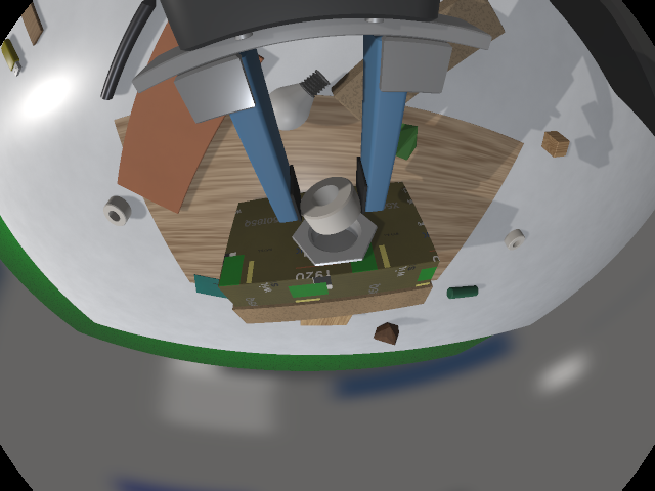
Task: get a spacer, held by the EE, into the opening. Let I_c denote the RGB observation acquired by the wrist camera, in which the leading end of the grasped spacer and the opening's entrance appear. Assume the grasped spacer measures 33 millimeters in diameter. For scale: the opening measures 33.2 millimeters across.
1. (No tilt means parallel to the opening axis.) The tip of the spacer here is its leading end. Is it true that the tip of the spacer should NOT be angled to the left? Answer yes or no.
no
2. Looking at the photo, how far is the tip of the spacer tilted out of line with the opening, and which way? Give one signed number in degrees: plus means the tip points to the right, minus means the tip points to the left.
19°
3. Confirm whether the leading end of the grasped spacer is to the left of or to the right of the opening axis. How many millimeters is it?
1.5 mm right
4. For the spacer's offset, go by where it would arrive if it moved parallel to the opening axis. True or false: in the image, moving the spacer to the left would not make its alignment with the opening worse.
True
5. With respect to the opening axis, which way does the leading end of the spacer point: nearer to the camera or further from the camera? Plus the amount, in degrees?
1° further
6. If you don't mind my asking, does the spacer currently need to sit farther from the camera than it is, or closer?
farther
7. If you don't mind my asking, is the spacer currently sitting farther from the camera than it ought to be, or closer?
closer
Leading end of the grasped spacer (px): (335, 212)
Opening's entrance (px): (334, 230)
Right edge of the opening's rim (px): (358, 228)
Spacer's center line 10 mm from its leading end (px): (328, 200)
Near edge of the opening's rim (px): (336, 249)
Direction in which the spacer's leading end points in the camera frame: [0.41, 0.56, 0.72]
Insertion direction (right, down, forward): [0.10, 0.64, 0.77]
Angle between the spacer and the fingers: 24°
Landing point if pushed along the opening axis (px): (337, 239)
